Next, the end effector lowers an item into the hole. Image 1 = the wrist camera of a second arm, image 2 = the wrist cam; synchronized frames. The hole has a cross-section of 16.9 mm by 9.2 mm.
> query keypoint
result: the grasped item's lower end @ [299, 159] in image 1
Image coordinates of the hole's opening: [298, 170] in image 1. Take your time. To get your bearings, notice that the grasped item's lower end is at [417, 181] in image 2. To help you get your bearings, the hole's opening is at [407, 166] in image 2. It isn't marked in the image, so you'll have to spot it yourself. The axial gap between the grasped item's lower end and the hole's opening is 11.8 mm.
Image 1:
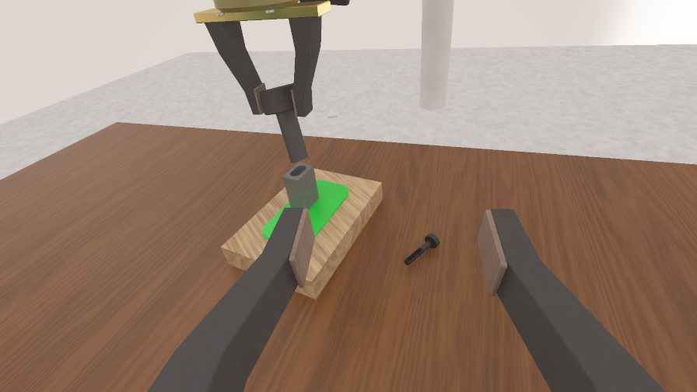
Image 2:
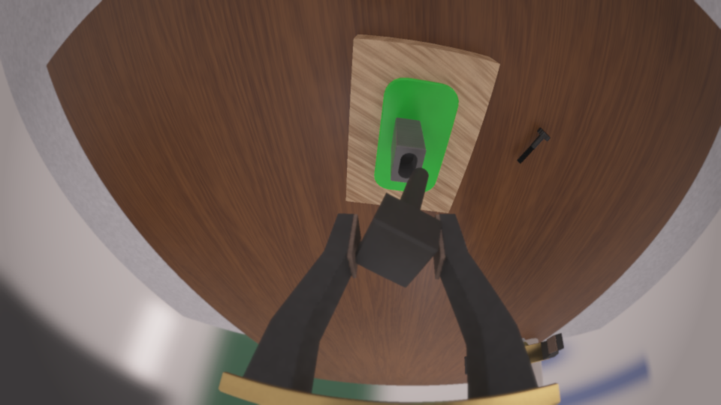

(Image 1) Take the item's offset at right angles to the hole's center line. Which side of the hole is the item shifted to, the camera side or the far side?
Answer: The camera side, 3 mm.
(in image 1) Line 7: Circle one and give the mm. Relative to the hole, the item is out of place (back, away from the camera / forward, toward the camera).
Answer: Forward, toward the camera, 3 mm
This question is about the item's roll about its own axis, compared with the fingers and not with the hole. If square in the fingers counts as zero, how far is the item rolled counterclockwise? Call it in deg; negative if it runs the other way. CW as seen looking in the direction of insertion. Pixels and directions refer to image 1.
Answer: -24
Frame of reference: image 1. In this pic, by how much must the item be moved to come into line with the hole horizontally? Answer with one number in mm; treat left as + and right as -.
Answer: +3 mm
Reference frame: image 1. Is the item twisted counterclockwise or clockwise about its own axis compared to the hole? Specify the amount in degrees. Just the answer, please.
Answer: clockwise, 14 degrees
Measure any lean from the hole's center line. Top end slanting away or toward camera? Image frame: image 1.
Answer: away
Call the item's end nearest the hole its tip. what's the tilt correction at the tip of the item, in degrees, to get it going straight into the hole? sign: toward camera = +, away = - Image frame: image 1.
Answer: -16°
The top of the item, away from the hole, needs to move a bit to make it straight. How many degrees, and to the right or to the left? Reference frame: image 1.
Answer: 5° to the right
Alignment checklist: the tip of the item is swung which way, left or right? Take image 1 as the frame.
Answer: right
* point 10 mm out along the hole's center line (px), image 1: [295, 160]
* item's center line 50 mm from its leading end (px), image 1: [280, 95]
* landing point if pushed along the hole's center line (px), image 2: [415, 167]
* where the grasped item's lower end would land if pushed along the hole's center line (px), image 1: [302, 171]
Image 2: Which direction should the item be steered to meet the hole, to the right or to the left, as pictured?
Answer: It should be steered to the left.
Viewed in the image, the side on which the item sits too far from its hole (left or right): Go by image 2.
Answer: Right
